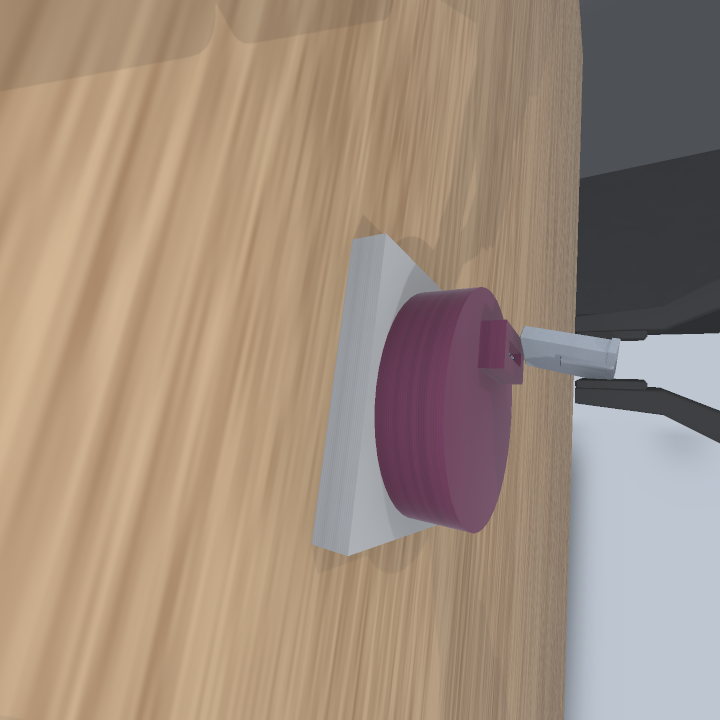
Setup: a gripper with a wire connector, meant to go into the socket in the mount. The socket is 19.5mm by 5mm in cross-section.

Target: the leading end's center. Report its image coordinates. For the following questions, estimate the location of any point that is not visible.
(524, 346)
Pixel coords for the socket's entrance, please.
(515, 354)
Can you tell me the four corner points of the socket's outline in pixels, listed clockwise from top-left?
(509, 340), (521, 354), (520, 367), (508, 355)
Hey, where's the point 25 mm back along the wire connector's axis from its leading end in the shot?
(608, 362)
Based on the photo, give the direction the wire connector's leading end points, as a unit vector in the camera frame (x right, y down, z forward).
[-0.79, -0.21, 0.57]
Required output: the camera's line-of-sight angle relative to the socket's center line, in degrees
79°
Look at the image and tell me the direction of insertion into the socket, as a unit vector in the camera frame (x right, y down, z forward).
[-0.84, -0.01, 0.54]
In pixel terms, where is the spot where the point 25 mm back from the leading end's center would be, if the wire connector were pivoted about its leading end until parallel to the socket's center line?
(610, 345)
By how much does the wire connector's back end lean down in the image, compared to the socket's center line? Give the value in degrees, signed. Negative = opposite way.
12
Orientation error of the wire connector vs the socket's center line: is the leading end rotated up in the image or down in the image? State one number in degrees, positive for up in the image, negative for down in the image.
12
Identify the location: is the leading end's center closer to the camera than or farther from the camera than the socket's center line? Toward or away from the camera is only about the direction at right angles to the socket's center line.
farther
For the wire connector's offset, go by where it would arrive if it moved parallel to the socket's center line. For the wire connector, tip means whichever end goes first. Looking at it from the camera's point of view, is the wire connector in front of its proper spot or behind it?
behind
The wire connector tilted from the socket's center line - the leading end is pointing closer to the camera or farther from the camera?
farther
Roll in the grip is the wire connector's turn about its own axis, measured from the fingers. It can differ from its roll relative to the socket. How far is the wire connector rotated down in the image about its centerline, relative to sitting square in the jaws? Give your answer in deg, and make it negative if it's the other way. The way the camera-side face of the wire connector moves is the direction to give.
-30
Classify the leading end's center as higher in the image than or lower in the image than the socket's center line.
higher
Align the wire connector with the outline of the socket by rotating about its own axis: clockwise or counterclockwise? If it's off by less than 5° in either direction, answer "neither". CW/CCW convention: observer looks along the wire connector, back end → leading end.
counterclockwise
